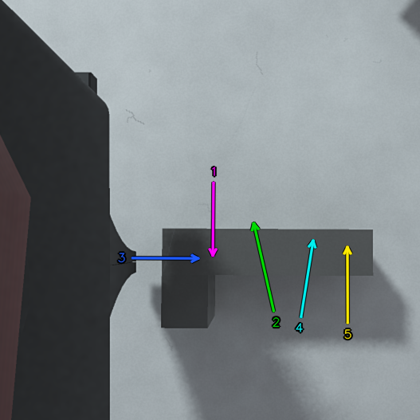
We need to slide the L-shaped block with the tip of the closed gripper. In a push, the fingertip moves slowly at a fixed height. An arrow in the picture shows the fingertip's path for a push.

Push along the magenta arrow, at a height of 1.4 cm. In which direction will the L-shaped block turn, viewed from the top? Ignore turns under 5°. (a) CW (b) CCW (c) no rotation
b
